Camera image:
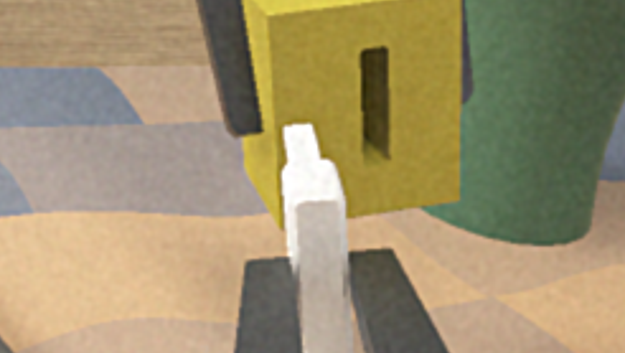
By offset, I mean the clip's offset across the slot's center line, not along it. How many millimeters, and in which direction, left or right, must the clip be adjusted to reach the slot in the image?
17.7 mm, right

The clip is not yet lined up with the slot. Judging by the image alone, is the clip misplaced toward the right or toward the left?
Toward the left

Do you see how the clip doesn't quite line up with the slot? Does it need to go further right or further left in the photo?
It needs to go further right.

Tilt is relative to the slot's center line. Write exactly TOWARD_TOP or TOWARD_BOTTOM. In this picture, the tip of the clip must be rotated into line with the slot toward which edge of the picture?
TOWARD_TOP

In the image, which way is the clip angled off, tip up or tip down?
Tip down

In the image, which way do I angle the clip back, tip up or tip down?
Tip up

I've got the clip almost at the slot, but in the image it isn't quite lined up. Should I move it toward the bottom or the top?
top

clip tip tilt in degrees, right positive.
11.5
